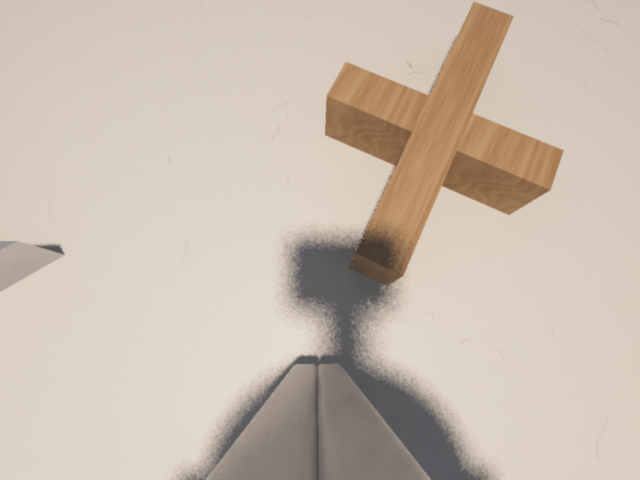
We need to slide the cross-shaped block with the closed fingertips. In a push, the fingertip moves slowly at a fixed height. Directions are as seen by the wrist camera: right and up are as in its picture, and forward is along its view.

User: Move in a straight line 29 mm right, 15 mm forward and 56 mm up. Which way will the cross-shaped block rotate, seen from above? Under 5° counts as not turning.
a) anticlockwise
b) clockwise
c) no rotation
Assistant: c

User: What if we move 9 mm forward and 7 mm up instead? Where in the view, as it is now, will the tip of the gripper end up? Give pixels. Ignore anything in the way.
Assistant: (317, 356)
